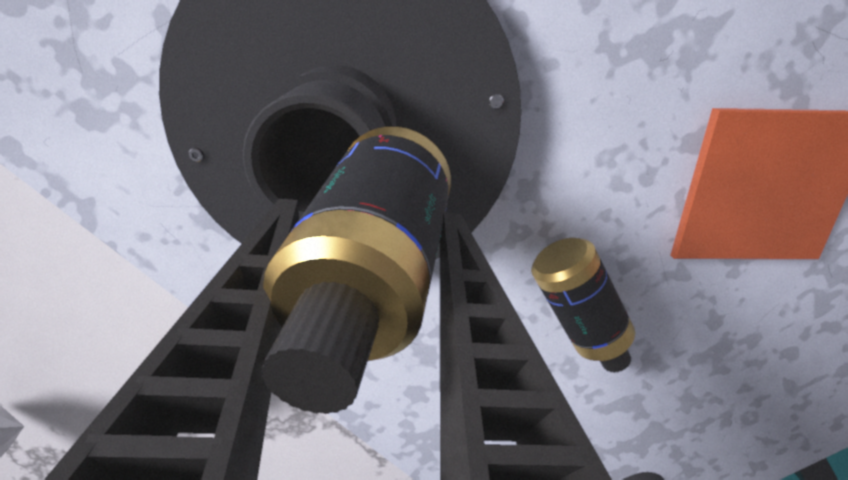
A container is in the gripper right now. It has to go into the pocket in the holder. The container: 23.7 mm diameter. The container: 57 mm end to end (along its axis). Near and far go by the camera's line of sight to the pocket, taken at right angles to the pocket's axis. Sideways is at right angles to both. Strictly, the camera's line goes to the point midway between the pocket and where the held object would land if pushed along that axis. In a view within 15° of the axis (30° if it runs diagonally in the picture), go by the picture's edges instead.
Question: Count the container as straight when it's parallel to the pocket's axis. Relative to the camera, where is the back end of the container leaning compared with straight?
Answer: Away from the camera
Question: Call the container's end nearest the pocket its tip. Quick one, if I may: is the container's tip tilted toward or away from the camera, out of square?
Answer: Toward
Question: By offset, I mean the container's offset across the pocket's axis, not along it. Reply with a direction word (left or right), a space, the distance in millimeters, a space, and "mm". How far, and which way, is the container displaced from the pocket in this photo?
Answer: right 18.2 mm
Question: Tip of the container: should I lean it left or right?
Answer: Left.
